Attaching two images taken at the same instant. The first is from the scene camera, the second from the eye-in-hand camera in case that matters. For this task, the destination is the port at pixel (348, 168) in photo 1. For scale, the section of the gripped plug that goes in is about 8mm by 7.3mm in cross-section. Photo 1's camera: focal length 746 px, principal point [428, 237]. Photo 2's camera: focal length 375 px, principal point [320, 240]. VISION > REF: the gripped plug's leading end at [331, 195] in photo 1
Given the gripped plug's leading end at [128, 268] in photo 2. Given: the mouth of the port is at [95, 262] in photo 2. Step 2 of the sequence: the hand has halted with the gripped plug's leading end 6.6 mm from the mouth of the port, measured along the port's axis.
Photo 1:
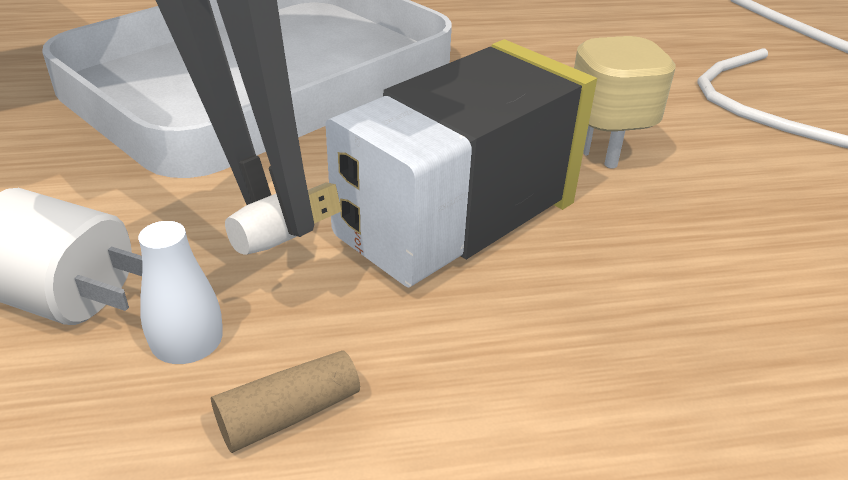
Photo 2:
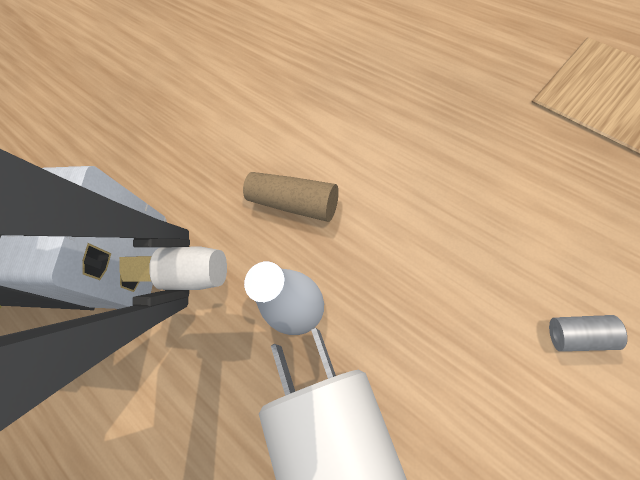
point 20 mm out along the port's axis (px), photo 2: [156, 263]
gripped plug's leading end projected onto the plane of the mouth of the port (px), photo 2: [110, 268]
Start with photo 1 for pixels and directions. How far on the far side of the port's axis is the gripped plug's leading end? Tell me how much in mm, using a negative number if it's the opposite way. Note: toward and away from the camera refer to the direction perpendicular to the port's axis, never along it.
+3.8
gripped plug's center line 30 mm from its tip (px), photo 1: [238, 235]
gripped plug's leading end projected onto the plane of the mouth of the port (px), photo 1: [349, 187]
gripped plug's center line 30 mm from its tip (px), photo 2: [216, 268]
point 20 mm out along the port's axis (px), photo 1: [289, 196]
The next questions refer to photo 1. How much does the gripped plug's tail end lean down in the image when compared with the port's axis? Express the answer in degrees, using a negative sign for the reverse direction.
-2
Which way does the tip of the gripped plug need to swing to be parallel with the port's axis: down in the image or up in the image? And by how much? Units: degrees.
up, 2°
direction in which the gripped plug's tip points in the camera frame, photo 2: [-0.97, 0.02, 0.25]
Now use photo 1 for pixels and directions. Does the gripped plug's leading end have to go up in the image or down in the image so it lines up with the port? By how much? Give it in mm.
up, 4.7 mm
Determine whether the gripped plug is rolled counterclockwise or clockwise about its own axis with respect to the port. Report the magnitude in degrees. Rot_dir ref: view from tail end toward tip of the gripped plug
counterclockwise, 20°
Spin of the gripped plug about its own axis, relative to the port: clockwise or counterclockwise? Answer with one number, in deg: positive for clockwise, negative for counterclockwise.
-20
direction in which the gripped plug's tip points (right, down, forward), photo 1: [0.71, -0.37, 0.61]
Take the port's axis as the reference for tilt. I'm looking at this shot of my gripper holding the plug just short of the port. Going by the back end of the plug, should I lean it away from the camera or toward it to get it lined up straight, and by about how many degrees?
Away from the camera, 3°
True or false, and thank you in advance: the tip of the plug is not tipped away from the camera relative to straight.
False
